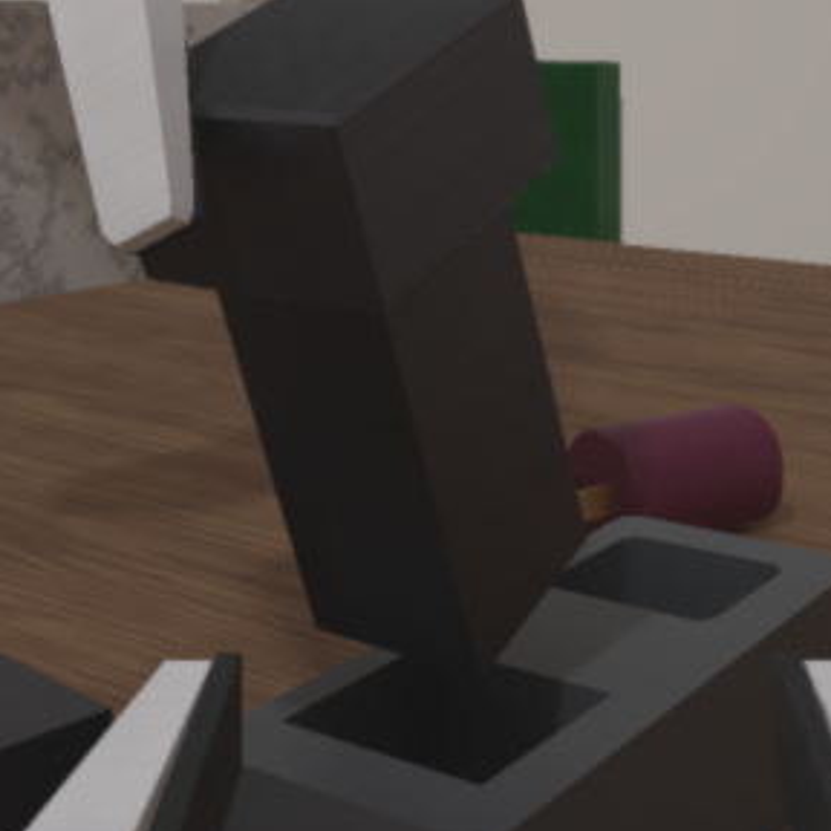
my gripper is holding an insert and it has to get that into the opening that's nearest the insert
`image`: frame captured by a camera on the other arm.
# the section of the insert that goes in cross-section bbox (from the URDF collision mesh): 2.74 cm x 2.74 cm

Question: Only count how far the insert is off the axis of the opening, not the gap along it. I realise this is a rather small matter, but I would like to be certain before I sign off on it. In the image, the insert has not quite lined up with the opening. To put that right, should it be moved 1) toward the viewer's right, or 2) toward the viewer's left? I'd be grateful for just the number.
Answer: 2
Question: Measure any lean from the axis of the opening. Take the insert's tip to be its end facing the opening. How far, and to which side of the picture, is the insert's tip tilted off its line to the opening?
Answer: 13° to the right
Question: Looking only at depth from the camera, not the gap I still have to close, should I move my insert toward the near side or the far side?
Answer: Toward the near side.
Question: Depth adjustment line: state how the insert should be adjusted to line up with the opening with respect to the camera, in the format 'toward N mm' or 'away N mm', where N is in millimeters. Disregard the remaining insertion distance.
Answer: toward 8.6 mm
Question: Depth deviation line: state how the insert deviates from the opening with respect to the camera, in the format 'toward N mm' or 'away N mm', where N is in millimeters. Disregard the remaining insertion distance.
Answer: away 8.6 mm
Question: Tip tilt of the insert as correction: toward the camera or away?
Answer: As correction, the tip should be tilted 20° toward the camera.
